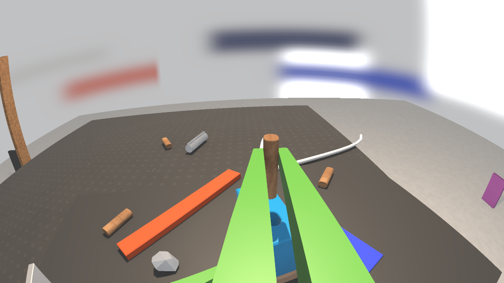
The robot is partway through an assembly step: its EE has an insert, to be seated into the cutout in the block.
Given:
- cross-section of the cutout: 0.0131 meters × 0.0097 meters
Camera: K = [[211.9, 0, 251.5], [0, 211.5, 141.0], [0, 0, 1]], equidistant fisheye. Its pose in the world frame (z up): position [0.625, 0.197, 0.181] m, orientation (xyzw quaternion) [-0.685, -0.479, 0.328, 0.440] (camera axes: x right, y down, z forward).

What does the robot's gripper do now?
Swing the insert's tail end 3.0° toward the viewer, pivoting on its tip. Roll it 19.3° anticlockwise, as seen from its tail end. Move the insert 0.21 cm to the right and 0.50 cm toward the viewer. Then guide it straight in.
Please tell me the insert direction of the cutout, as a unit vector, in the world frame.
[0.00, 0.00, -1.00]
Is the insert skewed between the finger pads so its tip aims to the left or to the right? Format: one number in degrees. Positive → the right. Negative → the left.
-0.7
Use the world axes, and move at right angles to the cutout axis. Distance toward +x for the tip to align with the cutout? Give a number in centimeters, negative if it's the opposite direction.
0.54
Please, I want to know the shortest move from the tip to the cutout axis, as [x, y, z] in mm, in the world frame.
[5.4, -0.1, 0.0]
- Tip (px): (269, 194)
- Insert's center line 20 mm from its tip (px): (270, 164)
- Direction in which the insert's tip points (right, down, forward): [0.01, 0.94, 0.35]
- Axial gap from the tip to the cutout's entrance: 1.56 cm
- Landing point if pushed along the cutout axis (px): (269, 212)
